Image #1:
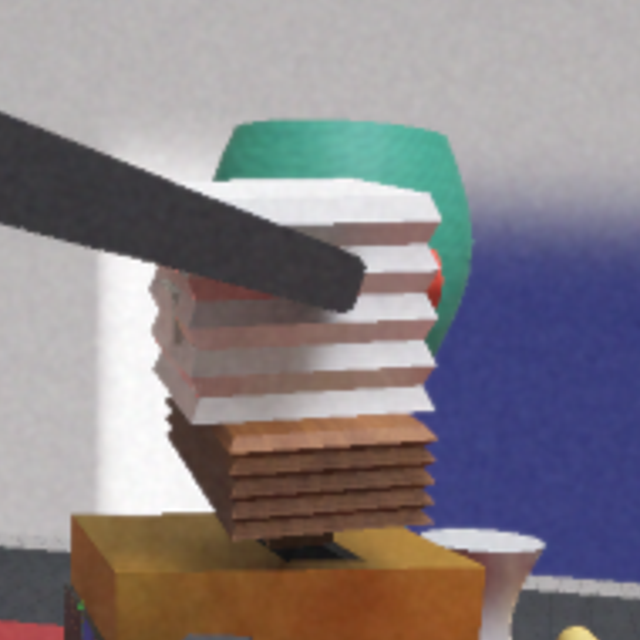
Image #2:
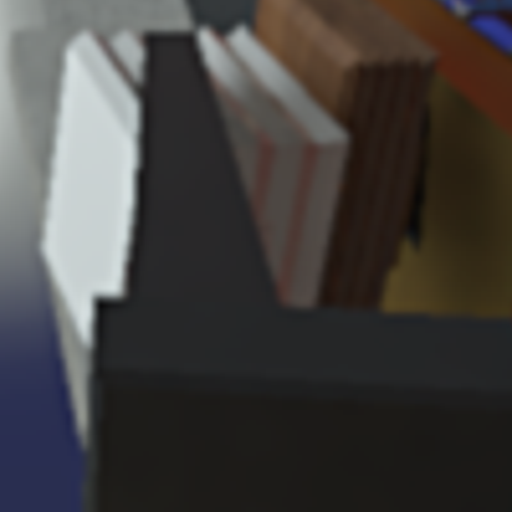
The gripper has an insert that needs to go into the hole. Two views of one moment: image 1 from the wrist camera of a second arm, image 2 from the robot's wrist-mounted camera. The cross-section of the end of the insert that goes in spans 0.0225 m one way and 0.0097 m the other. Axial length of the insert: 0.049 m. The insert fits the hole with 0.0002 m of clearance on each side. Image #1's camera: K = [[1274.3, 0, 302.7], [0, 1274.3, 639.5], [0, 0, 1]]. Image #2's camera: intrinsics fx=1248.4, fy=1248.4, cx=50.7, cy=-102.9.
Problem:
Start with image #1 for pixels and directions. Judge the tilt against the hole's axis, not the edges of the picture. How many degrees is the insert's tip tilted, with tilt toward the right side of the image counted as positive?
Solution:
2.7°

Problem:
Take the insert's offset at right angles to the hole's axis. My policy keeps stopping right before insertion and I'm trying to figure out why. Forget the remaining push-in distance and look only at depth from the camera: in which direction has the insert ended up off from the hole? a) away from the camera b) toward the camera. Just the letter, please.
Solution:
a

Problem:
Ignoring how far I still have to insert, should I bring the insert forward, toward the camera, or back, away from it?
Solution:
I should bring it forward.

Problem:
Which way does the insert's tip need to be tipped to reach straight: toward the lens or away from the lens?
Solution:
Toward the lens, by 8.3°.

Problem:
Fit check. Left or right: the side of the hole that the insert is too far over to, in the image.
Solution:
Left
